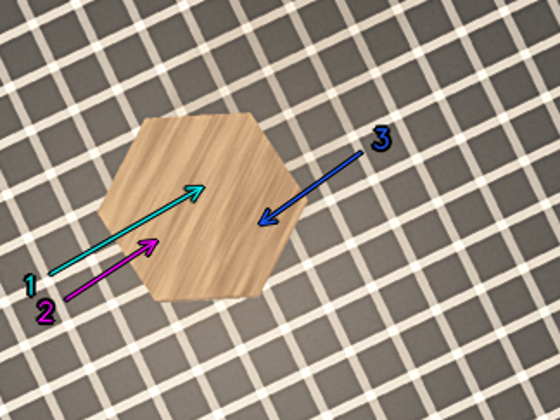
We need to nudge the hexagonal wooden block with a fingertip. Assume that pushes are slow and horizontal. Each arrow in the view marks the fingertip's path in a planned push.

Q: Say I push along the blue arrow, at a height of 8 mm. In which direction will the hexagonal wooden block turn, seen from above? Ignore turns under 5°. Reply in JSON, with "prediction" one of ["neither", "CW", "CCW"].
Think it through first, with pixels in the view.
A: The push goes from [360, 152] to [260, 223].
In the view, it goes mostly left.
The center of mass is at [203, 211].
The push's line passes below the center of mass.
Pushing left, below the center of mass, turns it clockwise.
Answer: {"prediction": "CW"}
